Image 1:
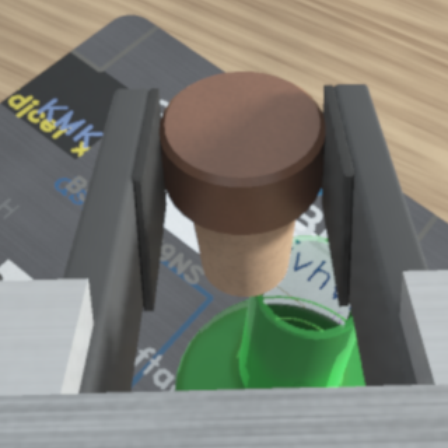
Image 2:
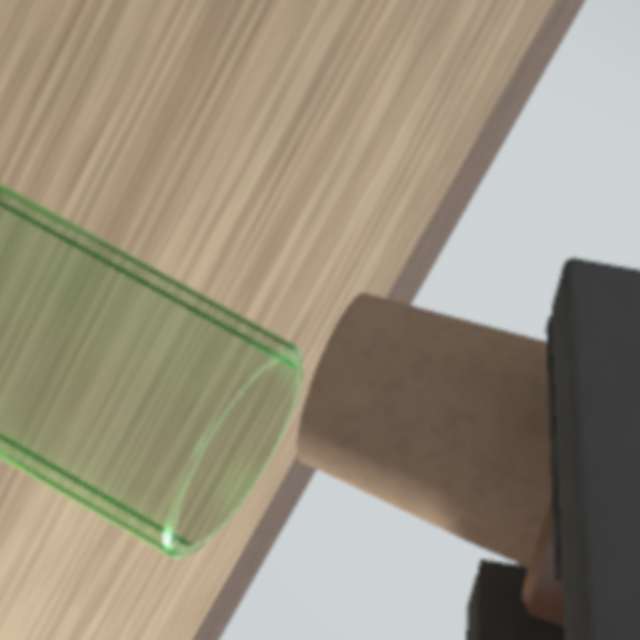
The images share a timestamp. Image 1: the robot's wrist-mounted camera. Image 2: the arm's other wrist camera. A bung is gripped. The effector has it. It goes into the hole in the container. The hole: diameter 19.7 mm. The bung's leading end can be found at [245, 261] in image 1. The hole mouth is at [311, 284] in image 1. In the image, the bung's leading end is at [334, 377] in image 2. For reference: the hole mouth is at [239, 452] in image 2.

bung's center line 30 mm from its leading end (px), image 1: [242, 145]
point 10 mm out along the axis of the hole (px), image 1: [319, 256]
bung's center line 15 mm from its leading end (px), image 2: [493, 436]
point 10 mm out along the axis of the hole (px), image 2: [331, 504]
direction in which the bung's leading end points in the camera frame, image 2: [-0.93, -0.34, 0.10]
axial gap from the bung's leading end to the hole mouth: 6.5 mm
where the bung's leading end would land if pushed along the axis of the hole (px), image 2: [272, 343]
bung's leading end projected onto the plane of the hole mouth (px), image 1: [242, 279]
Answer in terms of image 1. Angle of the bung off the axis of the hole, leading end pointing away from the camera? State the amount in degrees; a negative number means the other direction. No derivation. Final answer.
-6
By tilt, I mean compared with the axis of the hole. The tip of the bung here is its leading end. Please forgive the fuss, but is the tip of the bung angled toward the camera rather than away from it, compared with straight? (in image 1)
Yes
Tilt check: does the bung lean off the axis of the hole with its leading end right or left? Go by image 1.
right
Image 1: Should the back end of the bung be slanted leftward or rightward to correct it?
It should be slanted rightward.
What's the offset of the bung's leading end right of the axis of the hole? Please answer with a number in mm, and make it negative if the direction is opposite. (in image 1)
-13.0
